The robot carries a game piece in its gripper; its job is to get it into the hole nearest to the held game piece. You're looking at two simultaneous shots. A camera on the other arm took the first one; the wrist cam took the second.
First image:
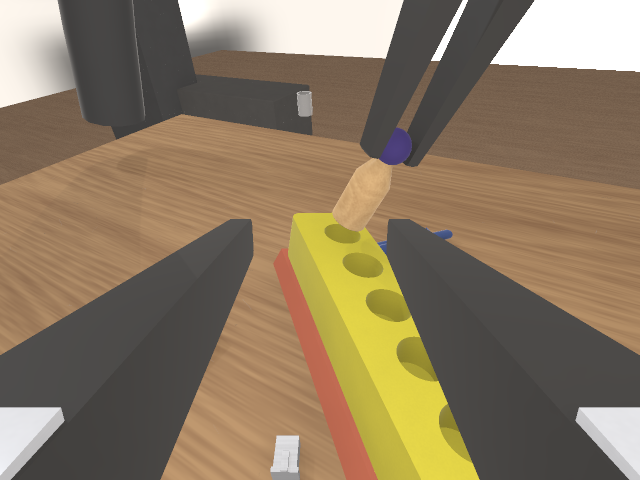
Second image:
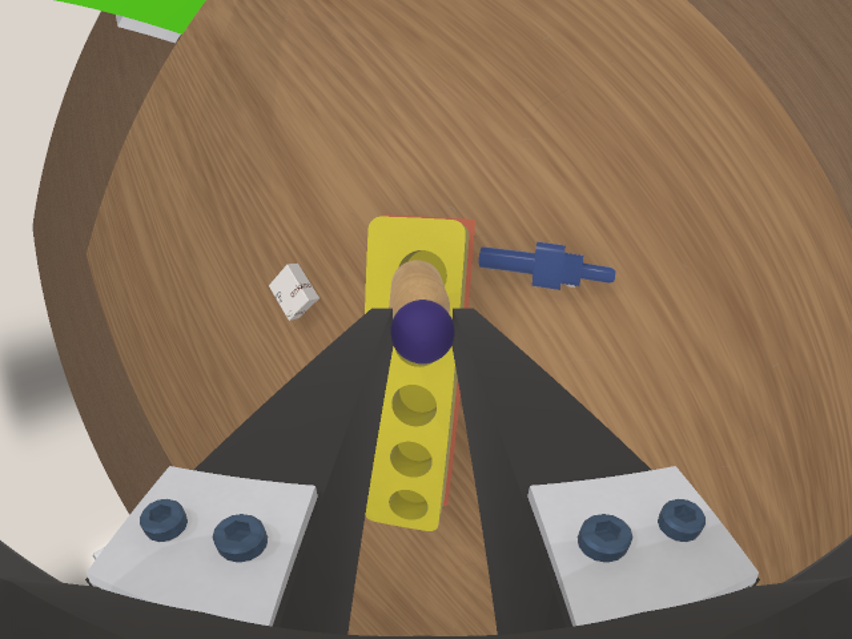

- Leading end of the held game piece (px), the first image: (348, 219)
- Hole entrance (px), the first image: (342, 233)
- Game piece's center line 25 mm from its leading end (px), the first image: (368, 186)
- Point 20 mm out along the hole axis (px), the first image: (348, 205)
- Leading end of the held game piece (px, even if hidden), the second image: (416, 284)
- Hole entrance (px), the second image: (421, 275)
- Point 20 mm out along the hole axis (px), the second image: (413, 279)
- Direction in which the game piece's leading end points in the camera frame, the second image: [-0.05, -0.39, 0.92]
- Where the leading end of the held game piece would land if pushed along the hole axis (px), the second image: (421, 281)
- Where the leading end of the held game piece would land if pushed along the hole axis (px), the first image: (344, 236)
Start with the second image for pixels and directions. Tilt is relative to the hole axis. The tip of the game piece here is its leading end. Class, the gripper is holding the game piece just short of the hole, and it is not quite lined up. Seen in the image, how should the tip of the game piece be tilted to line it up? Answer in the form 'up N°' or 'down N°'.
down 9.9°
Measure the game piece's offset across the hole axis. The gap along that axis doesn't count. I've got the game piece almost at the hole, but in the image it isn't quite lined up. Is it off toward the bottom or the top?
bottom
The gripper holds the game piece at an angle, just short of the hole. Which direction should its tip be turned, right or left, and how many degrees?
Right, 12.8 degrees
